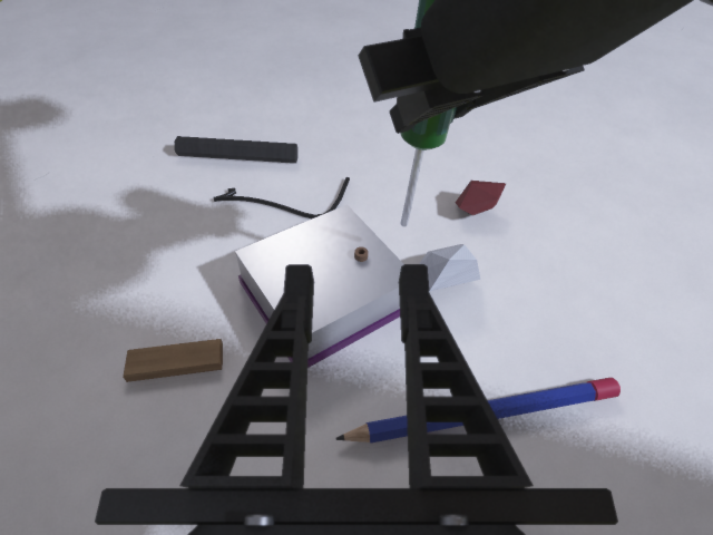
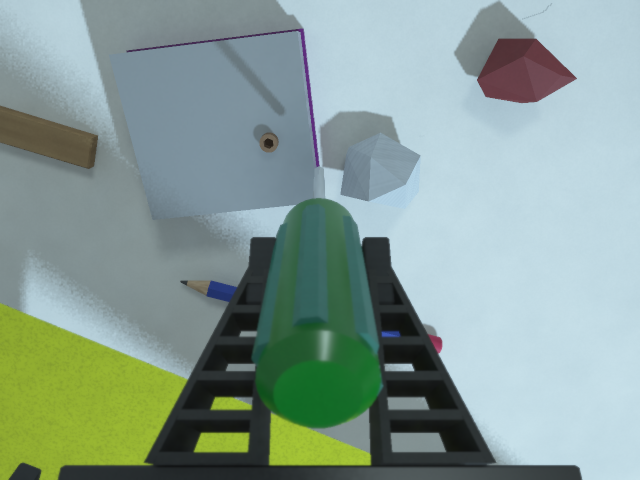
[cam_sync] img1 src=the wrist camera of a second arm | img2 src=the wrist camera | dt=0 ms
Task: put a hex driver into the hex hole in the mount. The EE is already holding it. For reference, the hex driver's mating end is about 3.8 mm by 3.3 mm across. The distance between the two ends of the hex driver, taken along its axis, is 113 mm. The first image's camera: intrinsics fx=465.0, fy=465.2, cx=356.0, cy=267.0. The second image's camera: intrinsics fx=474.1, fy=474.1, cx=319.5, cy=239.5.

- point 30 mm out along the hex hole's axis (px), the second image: (258, 160)
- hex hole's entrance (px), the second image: (268, 143)
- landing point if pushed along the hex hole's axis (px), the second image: (319, 160)
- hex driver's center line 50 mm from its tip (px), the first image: (421, 143)

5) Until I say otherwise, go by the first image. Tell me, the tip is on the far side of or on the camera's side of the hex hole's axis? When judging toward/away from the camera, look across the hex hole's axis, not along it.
far side
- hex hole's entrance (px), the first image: (361, 251)

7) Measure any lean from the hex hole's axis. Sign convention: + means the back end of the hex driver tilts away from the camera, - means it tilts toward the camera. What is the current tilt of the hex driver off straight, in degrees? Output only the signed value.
-2
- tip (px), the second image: (319, 170)
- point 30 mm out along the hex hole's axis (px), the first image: (364, 209)
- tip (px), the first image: (403, 224)
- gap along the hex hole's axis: 17.4 mm
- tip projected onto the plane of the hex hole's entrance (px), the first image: (400, 247)

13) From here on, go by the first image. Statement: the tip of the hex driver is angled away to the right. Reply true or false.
false

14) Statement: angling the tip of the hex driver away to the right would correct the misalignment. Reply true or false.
true

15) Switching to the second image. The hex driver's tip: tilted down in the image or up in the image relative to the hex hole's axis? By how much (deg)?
up, 3 degrees
